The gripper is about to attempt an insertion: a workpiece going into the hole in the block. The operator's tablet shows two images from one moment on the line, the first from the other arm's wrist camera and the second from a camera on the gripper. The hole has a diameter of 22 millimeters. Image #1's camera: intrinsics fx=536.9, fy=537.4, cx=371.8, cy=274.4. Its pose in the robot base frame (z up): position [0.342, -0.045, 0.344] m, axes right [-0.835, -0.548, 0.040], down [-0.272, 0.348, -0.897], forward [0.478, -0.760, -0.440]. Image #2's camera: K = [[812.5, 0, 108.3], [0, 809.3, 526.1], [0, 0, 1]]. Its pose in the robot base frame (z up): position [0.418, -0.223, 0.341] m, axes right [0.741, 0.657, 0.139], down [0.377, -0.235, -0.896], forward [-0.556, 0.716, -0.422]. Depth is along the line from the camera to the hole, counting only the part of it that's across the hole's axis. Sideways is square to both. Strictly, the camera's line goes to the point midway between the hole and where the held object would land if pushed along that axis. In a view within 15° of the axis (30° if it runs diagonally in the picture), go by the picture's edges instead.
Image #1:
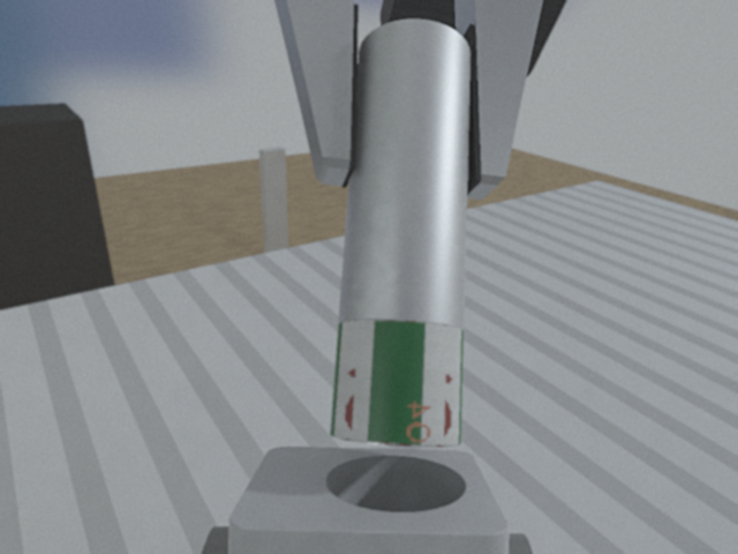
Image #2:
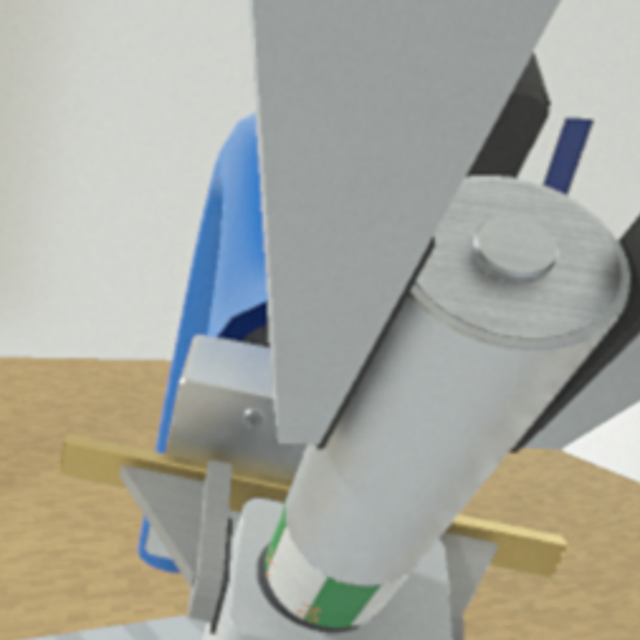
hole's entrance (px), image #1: [395, 480]
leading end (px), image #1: [394, 440]
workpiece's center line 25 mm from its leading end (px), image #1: [402, 288]
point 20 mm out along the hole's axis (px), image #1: [398, 353]
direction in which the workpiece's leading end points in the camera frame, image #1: [-0.06, 0.97, -0.22]
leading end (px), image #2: [328, 568]
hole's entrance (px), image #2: [318, 579]
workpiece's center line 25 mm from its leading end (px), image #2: [370, 496]
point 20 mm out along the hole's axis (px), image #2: [355, 503]
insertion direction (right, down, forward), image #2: [-0.08, 0.64, 0.76]
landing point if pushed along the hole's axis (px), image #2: [319, 588]
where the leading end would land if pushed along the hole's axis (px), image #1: [394, 475]
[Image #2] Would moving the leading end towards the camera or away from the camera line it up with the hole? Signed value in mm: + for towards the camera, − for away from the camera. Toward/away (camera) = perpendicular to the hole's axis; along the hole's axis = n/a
-1.7
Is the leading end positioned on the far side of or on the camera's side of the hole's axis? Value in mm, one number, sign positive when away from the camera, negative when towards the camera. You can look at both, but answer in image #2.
-1.7
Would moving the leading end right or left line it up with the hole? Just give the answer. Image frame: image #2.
left
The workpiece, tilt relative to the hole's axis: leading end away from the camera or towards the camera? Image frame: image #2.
away
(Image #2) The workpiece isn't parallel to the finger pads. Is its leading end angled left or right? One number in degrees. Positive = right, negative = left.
+3
